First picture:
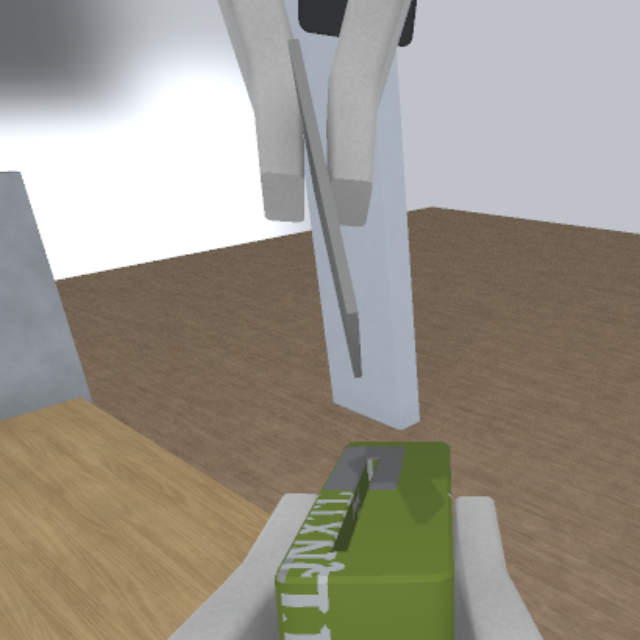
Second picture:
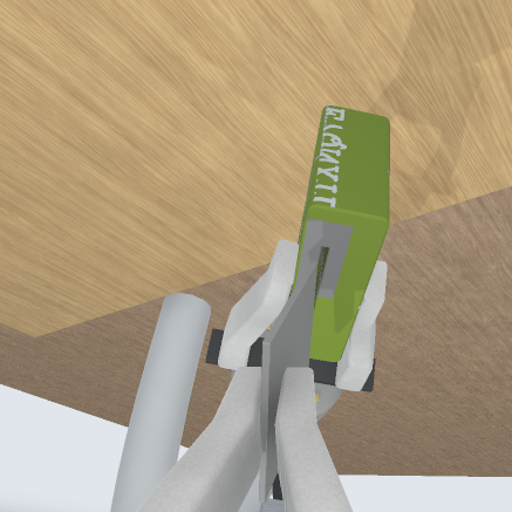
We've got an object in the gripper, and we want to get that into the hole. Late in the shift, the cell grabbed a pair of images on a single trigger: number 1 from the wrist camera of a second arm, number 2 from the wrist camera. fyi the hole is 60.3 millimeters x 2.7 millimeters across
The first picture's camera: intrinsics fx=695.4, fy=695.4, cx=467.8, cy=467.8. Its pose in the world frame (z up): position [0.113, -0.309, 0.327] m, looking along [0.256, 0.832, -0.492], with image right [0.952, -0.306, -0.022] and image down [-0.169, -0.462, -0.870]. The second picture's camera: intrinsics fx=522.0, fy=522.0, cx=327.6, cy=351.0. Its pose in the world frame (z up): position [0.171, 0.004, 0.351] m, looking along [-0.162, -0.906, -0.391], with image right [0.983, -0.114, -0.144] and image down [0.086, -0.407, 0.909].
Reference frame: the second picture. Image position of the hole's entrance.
(312, 301)

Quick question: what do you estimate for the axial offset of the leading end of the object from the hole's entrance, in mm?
28.8 mm

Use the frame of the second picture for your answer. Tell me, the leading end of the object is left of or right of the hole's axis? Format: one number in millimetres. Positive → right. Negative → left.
0.2

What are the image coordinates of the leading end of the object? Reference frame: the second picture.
(308, 337)

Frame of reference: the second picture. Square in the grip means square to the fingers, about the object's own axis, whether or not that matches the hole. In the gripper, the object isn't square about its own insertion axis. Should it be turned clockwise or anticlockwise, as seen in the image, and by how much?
anticlockwise, 5°

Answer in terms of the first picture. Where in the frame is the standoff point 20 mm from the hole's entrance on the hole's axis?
(354, 402)

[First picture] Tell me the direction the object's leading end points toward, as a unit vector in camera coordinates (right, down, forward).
[0.22, 0.98, -0.03]

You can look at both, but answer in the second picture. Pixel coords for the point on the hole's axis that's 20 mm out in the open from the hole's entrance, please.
(307, 340)

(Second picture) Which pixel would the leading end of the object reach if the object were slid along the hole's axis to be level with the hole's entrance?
(315, 279)

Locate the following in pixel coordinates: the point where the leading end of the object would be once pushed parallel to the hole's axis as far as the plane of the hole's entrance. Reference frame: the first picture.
(361, 477)

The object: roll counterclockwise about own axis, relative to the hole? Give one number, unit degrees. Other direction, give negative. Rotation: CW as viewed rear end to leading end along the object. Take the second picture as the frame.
8

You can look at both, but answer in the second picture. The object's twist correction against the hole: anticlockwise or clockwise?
The twist correction is clockwise.

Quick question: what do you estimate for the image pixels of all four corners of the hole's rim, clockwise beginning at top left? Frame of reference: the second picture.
(322, 247), (329, 248), (304, 344), (299, 343)

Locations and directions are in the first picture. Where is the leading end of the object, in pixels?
(356, 351)

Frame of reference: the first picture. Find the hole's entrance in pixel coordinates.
(358, 495)

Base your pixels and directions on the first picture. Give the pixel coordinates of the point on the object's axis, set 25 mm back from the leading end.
(332, 241)

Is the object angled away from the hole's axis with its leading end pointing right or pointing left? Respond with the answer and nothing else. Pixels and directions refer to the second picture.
right

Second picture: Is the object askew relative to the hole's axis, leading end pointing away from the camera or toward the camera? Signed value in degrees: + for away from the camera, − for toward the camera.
19

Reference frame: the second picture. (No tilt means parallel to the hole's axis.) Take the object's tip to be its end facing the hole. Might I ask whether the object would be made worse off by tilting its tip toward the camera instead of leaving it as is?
No

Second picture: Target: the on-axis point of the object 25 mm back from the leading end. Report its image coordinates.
(289, 378)

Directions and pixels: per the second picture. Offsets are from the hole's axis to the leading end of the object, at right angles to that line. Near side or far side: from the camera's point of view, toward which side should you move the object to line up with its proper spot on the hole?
Far side

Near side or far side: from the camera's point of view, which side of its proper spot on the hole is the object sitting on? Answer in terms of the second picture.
Near side

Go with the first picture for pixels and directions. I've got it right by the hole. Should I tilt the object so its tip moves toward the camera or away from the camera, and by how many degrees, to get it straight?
Tip away from the camera, 20°

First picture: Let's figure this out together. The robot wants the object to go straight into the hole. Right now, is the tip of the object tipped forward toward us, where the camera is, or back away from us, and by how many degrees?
Forward toward us, 20 degrees.
